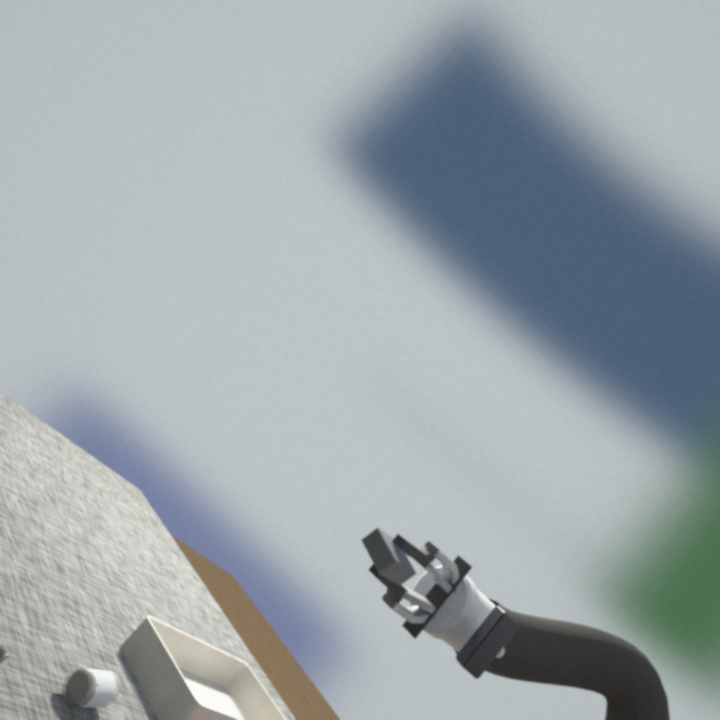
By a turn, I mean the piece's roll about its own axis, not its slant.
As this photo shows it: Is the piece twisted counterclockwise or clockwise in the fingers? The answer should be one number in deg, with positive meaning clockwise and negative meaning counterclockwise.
17

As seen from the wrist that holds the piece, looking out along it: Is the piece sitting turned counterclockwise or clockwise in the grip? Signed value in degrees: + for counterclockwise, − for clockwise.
17

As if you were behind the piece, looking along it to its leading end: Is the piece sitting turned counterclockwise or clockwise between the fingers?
counterclockwise
